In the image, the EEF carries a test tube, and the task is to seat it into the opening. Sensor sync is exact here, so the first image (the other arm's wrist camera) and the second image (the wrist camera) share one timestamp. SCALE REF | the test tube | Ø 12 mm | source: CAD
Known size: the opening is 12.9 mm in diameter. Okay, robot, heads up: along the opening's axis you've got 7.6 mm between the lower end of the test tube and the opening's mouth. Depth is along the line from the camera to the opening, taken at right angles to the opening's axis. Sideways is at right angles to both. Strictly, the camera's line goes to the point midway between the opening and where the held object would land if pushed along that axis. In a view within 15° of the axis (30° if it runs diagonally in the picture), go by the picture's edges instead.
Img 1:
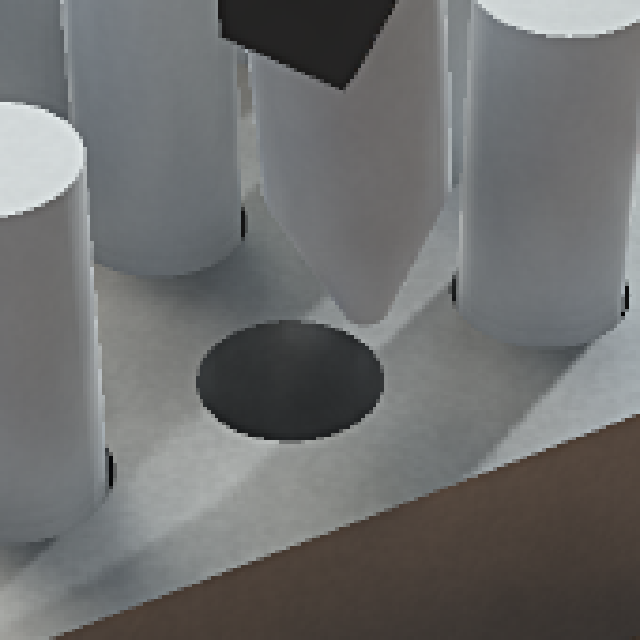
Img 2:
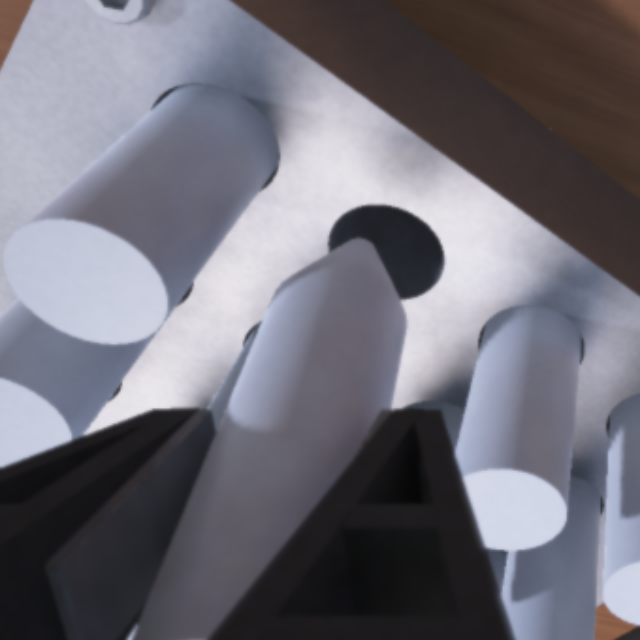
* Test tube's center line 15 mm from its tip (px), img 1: [353, 129]
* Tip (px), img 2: [360, 250]
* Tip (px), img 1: [366, 309]
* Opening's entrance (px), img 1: [290, 379]
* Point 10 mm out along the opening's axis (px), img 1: [289, 263]
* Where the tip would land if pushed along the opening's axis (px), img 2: [379, 212]
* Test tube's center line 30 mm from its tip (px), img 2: [289, 485]
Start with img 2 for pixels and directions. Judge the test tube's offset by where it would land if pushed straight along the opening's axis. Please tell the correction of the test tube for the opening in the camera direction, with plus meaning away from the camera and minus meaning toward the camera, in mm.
+4.7 mm
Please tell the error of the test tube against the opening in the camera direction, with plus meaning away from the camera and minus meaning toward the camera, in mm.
-4.7 mm
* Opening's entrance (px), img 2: [386, 254]
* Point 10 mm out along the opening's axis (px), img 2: [363, 307]
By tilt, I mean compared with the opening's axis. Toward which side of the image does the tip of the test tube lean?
Left
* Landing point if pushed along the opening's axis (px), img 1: [364, 397]
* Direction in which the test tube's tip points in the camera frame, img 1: [0.05, 0.72, 0.69]
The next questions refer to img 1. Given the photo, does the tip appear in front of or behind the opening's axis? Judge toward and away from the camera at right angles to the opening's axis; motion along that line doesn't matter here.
In front
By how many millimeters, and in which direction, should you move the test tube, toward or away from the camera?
1.8 mm away from the camera
